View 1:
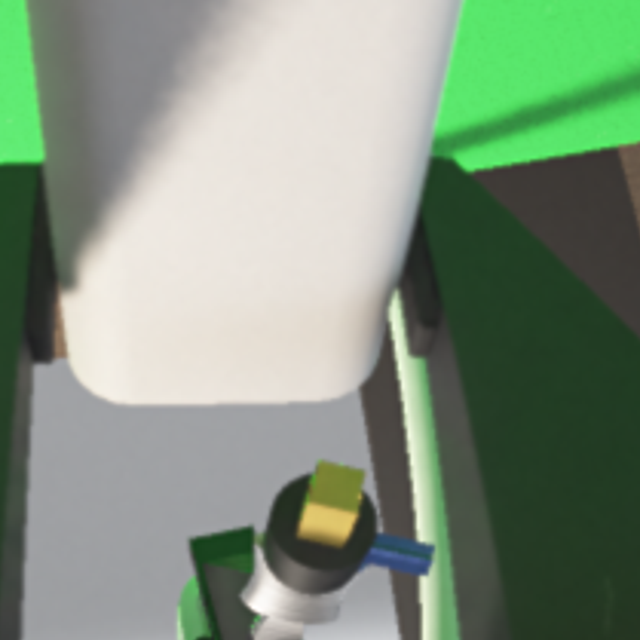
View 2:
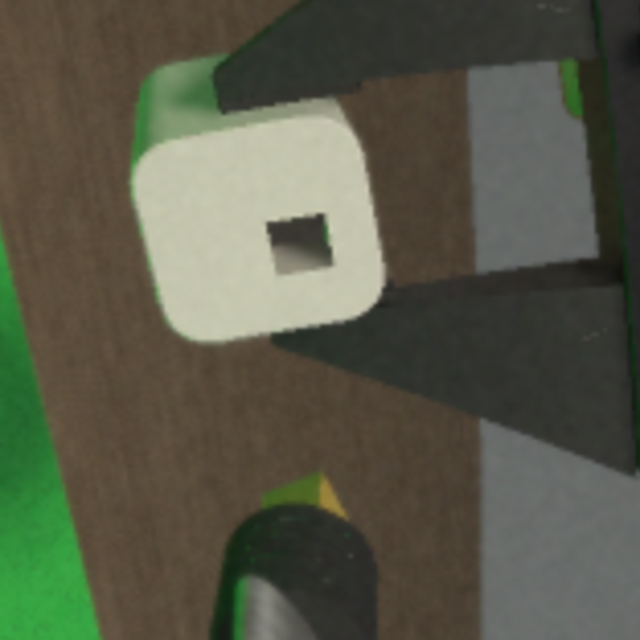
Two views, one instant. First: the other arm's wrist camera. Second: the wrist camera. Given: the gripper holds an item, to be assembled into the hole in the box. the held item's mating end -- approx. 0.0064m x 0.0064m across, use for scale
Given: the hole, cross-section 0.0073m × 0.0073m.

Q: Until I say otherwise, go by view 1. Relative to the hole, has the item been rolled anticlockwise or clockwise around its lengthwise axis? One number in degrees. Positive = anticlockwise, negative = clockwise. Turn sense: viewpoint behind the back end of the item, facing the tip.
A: 16
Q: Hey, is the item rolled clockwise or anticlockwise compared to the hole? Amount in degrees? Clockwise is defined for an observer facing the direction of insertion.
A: 16° anticlockwise
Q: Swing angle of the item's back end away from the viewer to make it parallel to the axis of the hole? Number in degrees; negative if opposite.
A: -7
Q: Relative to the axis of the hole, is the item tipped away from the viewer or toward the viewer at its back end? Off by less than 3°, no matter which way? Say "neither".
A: away
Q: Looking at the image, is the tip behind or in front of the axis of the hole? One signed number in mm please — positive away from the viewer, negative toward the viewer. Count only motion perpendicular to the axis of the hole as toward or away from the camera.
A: 8
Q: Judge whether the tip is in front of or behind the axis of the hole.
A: behind
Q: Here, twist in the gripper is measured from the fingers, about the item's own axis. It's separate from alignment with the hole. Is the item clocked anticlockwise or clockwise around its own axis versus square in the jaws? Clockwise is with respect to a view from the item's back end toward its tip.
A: anticlockwise
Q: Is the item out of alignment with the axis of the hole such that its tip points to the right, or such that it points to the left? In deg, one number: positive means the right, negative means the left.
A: 2
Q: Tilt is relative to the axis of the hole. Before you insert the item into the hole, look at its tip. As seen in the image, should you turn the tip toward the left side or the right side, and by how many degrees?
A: The left side, 2 degrees
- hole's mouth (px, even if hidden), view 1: (249, 315)
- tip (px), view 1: (337, 486)
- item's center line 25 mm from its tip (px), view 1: (314, 544)
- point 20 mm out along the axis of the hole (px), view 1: (239, 426)
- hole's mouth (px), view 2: (300, 244)
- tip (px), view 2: (307, 506)
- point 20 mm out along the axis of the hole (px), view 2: (313, 293)
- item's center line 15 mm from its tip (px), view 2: (299, 579)
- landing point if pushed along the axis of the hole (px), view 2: (280, 353)
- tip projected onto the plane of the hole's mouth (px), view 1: (395, 267)
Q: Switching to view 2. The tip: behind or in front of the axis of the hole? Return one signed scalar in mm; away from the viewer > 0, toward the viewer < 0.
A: 14
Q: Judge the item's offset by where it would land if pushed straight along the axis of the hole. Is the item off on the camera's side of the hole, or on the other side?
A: the other side
